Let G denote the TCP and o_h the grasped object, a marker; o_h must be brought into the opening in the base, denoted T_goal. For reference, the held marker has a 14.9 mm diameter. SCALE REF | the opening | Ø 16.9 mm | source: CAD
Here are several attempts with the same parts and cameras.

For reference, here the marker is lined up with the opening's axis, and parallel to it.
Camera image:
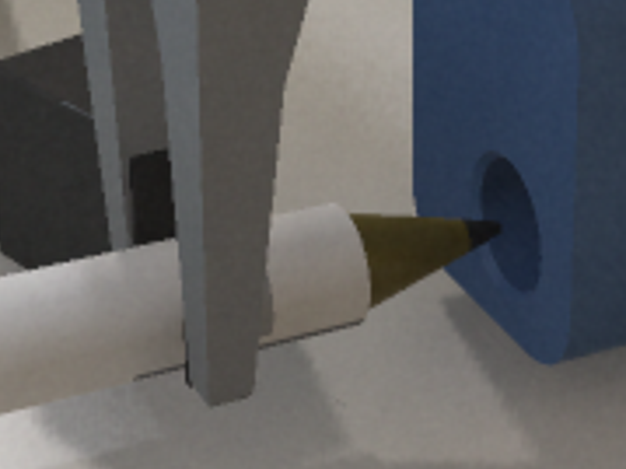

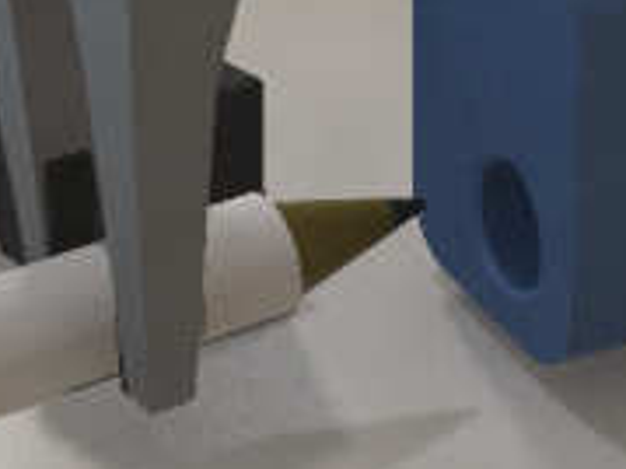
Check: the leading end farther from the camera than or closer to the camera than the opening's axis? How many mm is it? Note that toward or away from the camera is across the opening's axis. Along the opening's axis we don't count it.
closer, 3.2 mm

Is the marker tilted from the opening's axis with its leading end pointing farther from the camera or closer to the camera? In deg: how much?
farther, 4°

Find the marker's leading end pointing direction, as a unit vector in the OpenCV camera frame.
[0.80, -0.23, 0.55]

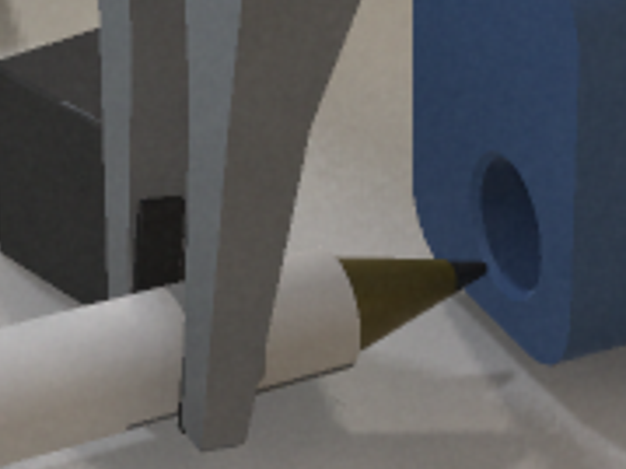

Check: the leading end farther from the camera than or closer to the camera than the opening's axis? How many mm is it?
farther, 2.6 mm

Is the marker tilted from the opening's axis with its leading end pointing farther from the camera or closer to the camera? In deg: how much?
farther, 2°

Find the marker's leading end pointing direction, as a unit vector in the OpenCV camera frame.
[0.84, -0.17, 0.51]

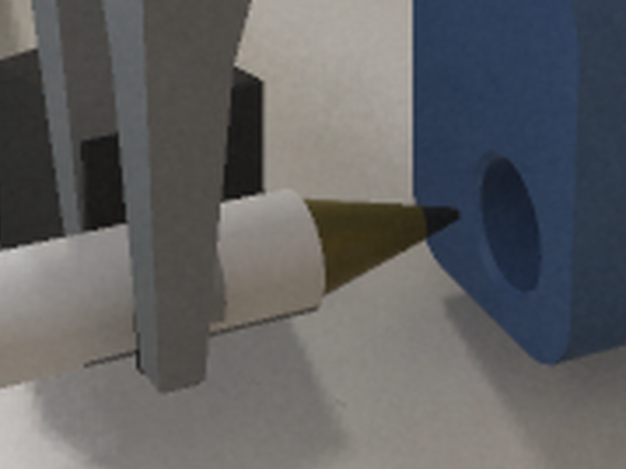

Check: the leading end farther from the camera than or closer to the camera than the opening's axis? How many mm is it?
closer, 0.9 mm

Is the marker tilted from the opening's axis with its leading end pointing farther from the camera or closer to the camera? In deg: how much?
0°

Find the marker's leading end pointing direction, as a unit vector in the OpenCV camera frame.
[0.86, -0.16, 0.48]

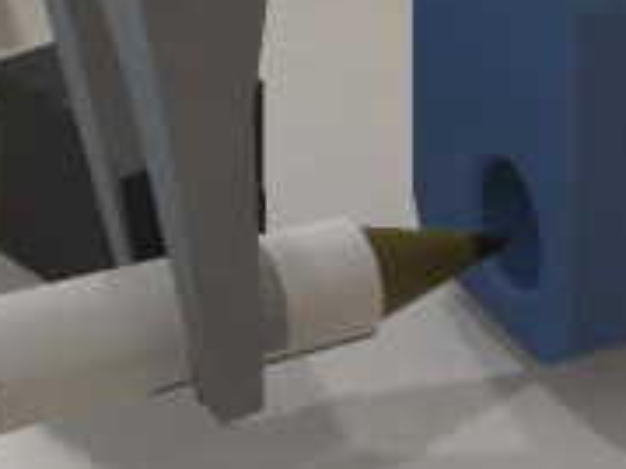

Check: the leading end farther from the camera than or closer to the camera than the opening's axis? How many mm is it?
farther, 0.9 mm

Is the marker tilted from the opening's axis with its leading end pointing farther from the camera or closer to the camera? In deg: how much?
farther, 4°

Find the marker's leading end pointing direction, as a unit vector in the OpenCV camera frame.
[0.83, -0.15, 0.54]

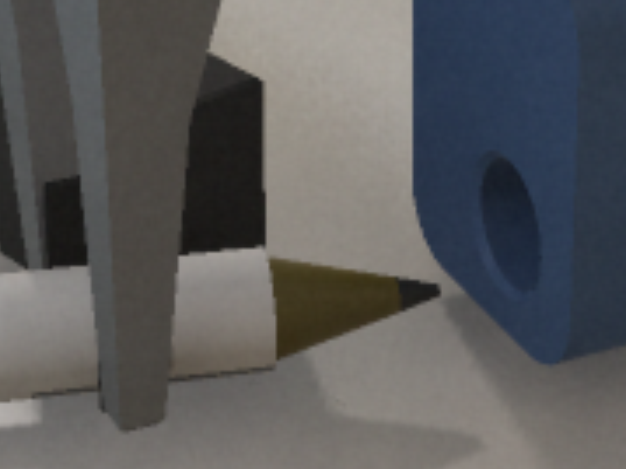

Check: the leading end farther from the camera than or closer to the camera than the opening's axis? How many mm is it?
farther, 3.2 mm

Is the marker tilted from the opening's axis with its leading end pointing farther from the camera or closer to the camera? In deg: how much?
closer, 13°

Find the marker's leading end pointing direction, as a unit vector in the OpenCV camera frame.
[0.96, -0.07, 0.26]

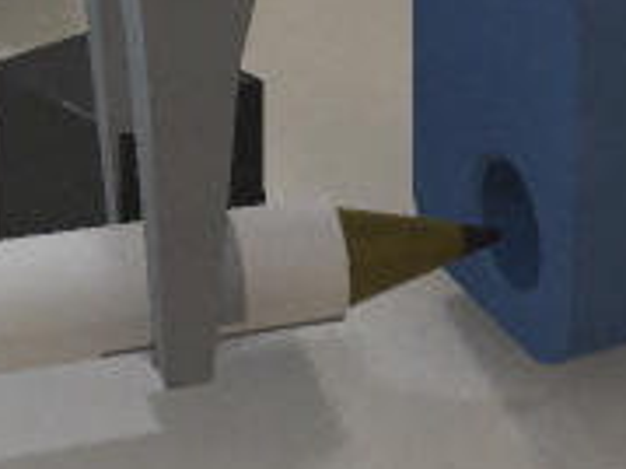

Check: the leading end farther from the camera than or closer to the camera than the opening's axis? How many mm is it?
closer, 4.5 mm

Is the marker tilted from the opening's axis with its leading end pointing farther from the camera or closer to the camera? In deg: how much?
closer, 7°

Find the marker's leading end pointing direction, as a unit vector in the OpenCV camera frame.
[0.93, -0.10, 0.36]

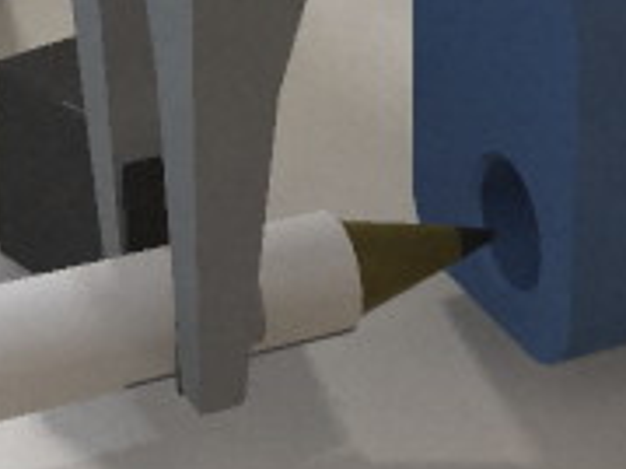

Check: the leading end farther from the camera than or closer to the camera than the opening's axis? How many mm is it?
0.0 mm

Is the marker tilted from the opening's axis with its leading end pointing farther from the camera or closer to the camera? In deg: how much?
0°

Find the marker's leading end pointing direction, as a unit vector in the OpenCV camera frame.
[0.86, -0.16, 0.48]
